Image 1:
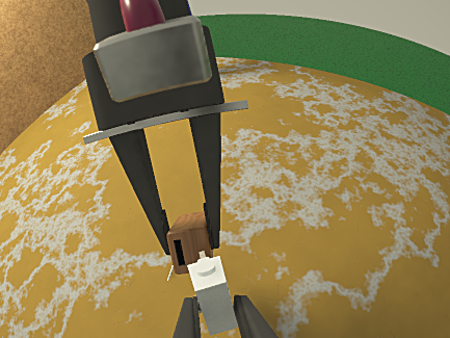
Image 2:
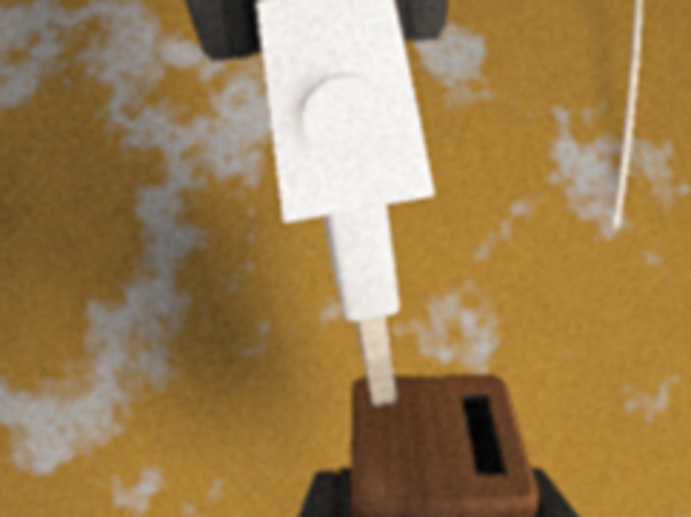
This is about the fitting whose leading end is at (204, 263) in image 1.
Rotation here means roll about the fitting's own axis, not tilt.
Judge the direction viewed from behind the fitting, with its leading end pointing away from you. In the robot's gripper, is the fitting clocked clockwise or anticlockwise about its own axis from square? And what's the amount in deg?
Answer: 16° anticlockwise

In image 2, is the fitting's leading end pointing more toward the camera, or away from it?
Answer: away

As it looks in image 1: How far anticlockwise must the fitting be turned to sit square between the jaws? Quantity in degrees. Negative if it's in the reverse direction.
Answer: -16

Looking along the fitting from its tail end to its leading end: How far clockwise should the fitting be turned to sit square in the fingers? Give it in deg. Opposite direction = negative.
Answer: +16
